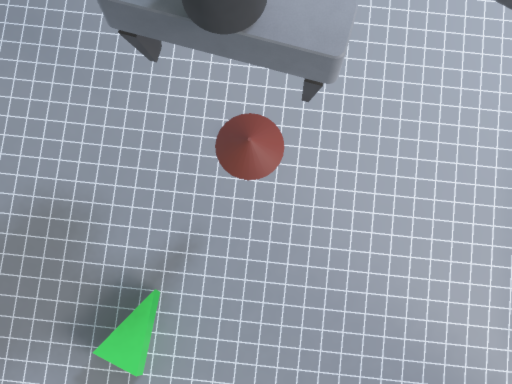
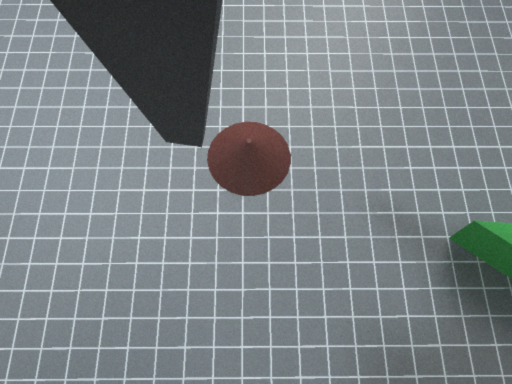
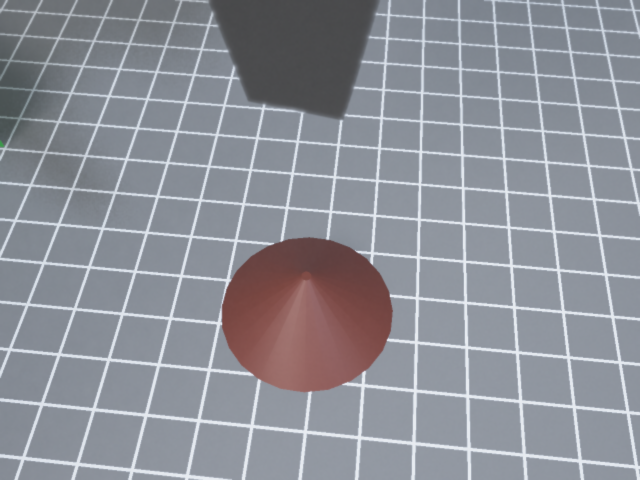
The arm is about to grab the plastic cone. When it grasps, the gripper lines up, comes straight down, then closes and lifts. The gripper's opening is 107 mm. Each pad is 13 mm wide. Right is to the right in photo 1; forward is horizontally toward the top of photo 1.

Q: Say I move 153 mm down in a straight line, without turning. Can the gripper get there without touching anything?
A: No
